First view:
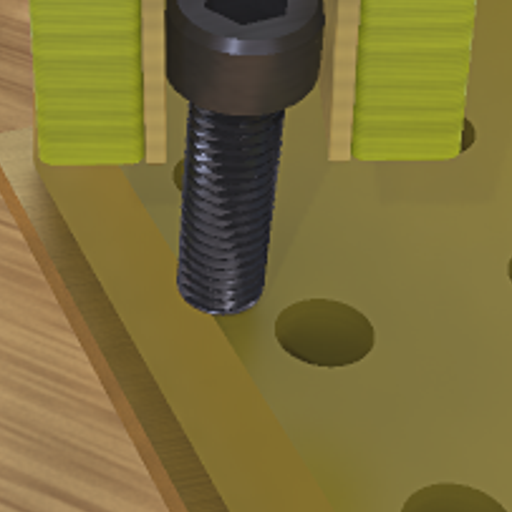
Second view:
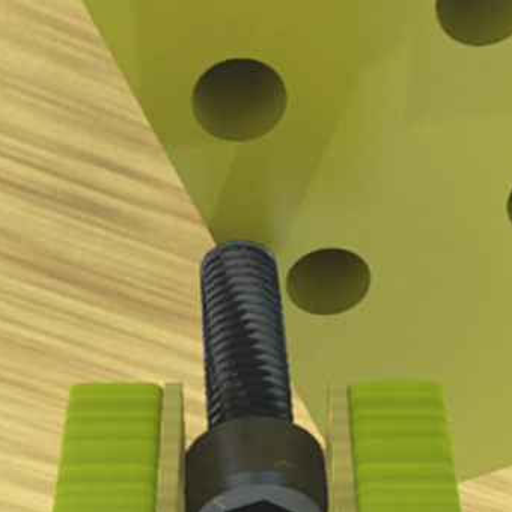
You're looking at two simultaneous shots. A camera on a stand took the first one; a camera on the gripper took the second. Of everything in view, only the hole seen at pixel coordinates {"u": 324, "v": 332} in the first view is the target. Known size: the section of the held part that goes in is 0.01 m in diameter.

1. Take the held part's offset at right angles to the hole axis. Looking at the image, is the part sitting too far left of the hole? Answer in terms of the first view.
Yes

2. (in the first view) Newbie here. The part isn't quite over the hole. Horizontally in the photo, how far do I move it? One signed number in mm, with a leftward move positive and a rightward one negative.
-12.0 mm

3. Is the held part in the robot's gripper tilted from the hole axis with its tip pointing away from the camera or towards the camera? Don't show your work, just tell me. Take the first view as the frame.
away

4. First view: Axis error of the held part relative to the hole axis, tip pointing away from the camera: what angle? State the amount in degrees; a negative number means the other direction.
3.8

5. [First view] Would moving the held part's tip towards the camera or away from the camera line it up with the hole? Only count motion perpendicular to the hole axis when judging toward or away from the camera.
towards

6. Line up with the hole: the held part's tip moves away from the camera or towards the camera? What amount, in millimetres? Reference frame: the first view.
towards, 3.1 mm
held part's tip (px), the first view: [219, 286]
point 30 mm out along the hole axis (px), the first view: [356, 115]
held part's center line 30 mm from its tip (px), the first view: [239, 80]
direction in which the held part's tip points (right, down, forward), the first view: [0.04, 0.73, 0.69]
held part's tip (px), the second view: [238, 268]
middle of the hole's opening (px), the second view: [328, 282]
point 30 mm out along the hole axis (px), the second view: [355, 449]
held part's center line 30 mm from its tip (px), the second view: [252, 451]
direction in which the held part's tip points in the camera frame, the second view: [-0.04, -0.75, 0.66]
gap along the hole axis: 2.1 mm
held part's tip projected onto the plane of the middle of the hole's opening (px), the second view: [237, 257]
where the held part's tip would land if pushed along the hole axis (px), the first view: [218, 300]

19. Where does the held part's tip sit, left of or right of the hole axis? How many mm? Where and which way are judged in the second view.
left, 10.9 mm

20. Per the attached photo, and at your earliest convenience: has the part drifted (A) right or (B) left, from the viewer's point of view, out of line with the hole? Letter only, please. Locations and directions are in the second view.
B
